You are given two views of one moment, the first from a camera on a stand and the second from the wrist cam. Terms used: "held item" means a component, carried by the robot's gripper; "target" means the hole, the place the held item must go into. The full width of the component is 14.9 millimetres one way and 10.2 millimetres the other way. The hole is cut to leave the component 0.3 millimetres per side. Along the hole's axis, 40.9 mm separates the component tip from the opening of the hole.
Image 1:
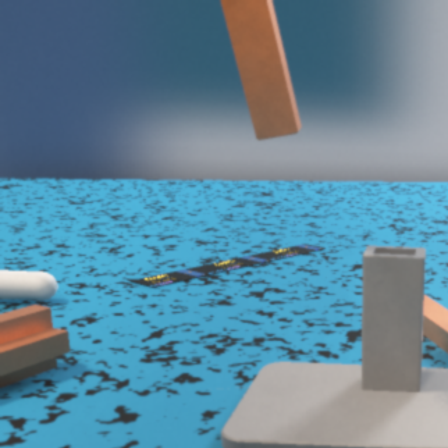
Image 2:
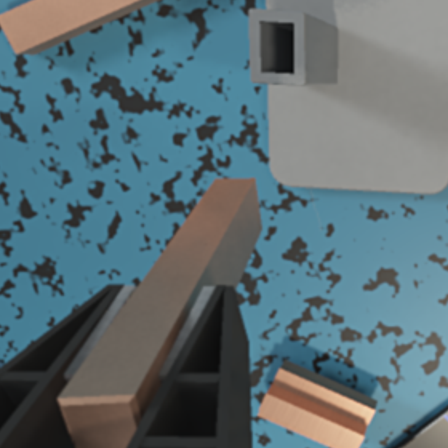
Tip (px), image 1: (279, 134)
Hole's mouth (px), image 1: (394, 251)
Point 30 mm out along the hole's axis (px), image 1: (396, 170)
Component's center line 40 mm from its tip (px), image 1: (250, 16)
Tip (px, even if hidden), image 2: (240, 203)
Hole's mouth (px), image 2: (277, 47)
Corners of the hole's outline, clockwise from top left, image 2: (259, 20), (294, 22), (294, 74), (260, 72)
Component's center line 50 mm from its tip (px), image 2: (183, 304)
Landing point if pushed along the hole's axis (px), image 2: (282, 179)
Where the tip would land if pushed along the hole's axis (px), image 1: (282, 247)
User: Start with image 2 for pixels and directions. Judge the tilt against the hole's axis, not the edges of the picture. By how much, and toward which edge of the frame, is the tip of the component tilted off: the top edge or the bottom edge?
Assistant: 13.0° toward the top edge
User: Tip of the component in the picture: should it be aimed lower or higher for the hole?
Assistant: lower
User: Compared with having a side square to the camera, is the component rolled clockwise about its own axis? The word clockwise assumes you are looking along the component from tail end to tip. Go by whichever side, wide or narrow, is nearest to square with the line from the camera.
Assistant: No
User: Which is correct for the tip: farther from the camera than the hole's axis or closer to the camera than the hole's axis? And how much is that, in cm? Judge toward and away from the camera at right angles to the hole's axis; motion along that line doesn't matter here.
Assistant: Farther, 0.9 cm
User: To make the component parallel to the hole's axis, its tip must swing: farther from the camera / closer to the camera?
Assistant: Closer
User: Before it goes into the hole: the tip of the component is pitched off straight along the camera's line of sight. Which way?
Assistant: Away from the lens
